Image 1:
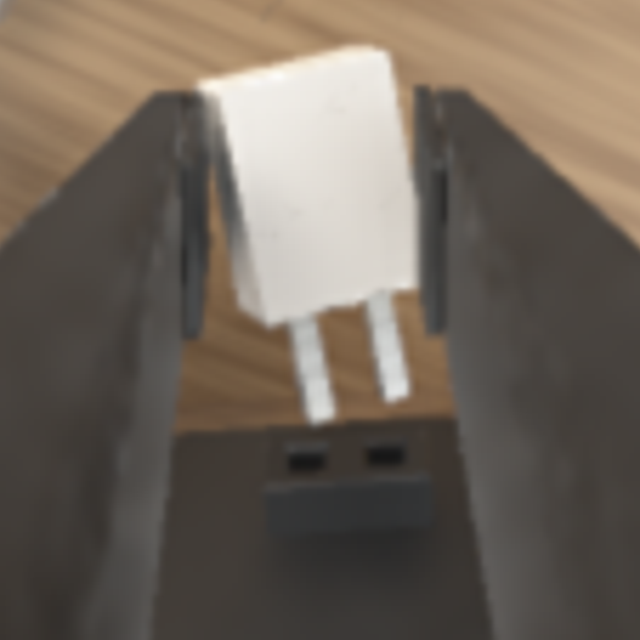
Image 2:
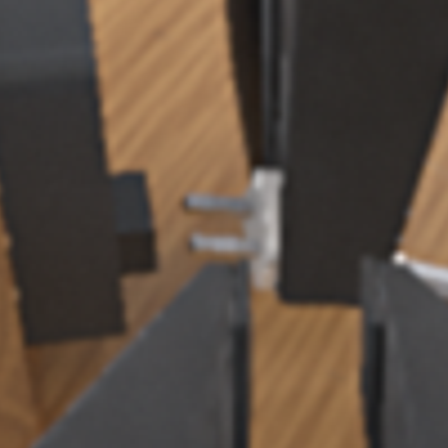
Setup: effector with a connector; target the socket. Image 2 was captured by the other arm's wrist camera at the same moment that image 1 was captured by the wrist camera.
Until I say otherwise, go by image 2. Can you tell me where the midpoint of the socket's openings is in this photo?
[153, 220]
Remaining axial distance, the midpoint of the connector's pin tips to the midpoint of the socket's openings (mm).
5 mm
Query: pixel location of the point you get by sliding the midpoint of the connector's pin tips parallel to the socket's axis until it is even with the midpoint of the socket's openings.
[154, 228]
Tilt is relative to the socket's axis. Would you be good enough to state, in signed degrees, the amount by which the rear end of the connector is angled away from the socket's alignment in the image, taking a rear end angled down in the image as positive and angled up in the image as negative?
+9.3°
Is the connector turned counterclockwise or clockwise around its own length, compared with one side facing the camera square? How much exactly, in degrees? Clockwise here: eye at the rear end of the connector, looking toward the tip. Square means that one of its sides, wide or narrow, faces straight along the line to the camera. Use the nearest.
Hard to tell from this view: somewhere between 59.0° clockwise and 26.0° clockwise. A closer look or another angle would help.
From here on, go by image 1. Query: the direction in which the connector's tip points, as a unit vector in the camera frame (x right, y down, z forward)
[0.19, 0.97, 0.18]
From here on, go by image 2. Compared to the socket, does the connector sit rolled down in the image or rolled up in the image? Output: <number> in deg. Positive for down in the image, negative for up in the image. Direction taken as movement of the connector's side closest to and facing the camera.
20.7
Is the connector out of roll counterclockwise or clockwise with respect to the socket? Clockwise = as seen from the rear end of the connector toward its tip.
Counterclockwise
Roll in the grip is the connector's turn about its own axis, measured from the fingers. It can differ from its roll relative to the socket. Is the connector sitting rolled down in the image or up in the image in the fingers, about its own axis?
Down
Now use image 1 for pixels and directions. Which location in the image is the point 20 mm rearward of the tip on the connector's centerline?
[318, 212]
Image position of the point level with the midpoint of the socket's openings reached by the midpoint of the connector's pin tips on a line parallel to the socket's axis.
[360, 450]
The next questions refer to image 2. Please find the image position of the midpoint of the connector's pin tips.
[188, 225]
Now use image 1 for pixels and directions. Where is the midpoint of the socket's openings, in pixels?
[345, 455]
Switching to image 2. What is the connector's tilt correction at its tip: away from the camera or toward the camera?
The tip needs 15.4° away from the camera.
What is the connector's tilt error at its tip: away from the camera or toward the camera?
The tip is off by 15.4° toward the camera.
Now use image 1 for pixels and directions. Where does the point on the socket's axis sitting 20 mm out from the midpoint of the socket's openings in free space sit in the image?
[330, 284]
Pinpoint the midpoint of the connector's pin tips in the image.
[356, 405]
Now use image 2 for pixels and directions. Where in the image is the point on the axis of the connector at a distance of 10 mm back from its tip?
[246, 229]
